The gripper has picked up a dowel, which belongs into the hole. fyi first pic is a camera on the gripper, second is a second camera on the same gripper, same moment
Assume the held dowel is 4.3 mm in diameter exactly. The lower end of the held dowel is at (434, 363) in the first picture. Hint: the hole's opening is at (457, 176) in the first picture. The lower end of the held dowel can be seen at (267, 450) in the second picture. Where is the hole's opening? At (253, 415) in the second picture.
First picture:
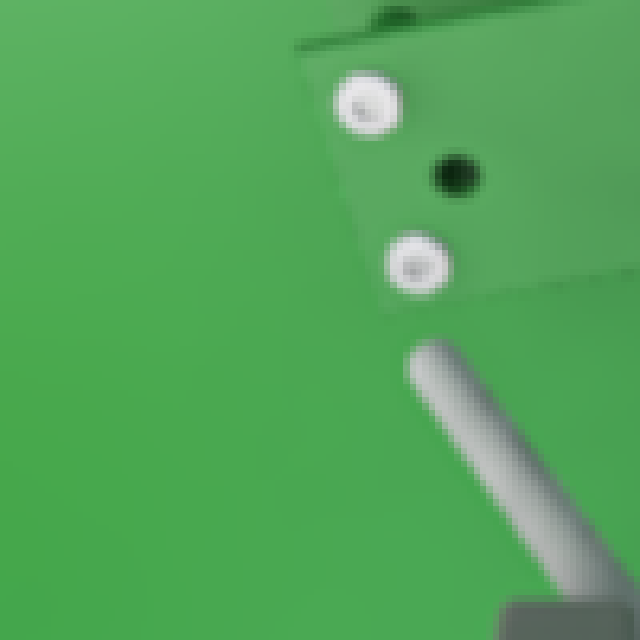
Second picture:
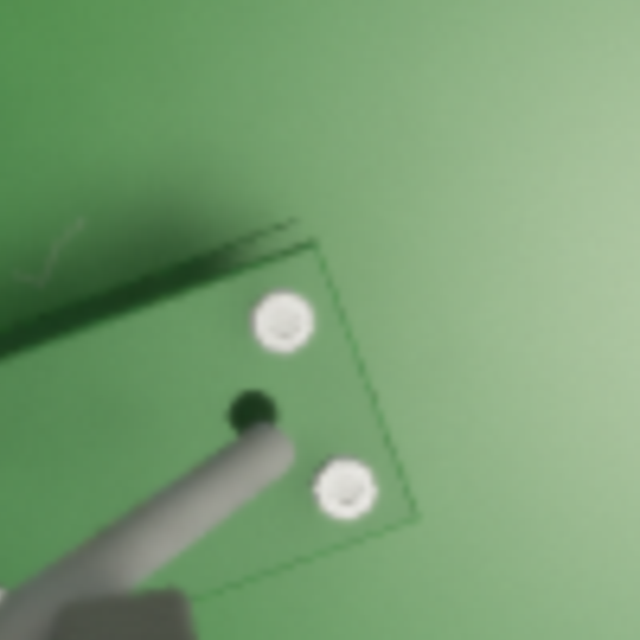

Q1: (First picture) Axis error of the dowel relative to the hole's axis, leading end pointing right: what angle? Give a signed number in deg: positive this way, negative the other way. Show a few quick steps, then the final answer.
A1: Leading end at (434, 363)
30 mm back along its center line: (591, 577)
If it were straight, that would be at (382, 606)
The difference has a component of 199.3 px right
At about 15.2 px/mm, that's 199.3 / 15.2 = 13.1 mm
Its back end leans asin(13.1 / 30) = 26° that way, so its leading end points left
Answer: -26

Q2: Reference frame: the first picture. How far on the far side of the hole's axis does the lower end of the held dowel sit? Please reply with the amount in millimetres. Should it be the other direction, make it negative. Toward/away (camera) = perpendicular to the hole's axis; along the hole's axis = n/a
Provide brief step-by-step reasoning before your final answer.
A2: The first picture: leading end at (434, 363), hole at (457, 176)
The second picture: leading end at (267, 450), hole at (253, 415)
Let g be the gap along the axis, d the offset away from the first picture's camera, and s the offset to the right in the first picture
s ≈ 1.6 mm
In the first picture it looks 14.7 mm out along the axis: 0.46 g + 0.89 d - 0.01 s = 14.7
In the second picture it looks 2.9 mm out along the axis: 0.22 g - 0.85 d - 0.48 s = 2.9
Solving: g = 26.9 mm, d = 2.6 mm
Answer: 2.6
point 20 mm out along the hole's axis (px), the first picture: (431, 286)
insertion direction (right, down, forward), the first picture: [0.00, -0.42, 0.91]
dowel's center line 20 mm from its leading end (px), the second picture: (164, 524)
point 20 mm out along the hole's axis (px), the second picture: (275, 464)
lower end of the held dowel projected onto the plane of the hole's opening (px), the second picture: (238, 385)
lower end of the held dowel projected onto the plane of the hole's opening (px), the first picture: (468, 205)
